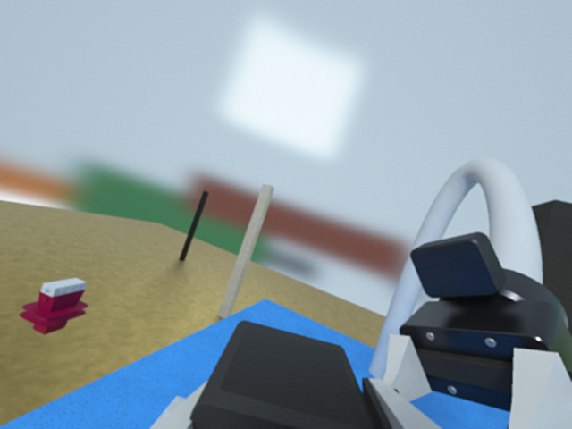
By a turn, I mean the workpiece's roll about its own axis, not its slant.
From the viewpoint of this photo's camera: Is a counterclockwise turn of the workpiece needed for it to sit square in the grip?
yes
